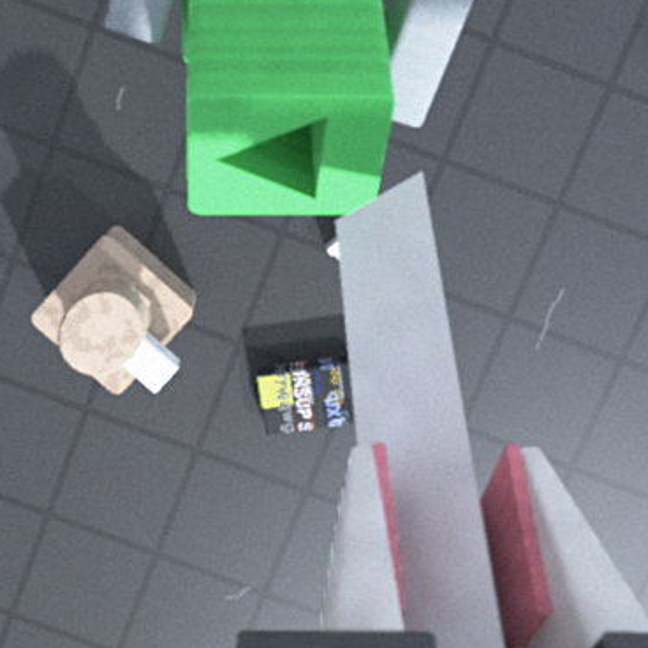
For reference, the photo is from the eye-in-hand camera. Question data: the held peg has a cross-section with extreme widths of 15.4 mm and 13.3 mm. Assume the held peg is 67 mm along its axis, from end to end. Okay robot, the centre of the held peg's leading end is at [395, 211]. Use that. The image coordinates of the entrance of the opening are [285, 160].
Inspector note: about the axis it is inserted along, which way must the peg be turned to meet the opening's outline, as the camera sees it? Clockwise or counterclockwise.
clockwise
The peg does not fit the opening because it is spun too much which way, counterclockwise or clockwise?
counterclockwise
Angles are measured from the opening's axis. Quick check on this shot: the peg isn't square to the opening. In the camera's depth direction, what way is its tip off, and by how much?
Away from the camera, 3°
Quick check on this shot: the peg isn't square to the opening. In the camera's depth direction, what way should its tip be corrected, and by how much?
Toward the camera, 3°
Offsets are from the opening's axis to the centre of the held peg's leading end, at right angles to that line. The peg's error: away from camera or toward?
Away from the camera.
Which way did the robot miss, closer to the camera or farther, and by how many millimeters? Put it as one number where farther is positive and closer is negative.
+3.3 mm
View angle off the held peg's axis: 49 deg
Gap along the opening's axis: 9.3 mm
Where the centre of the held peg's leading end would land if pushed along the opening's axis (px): [389, 163]
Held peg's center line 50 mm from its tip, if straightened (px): [436, 535]
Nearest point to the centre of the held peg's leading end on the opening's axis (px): [288, 207]
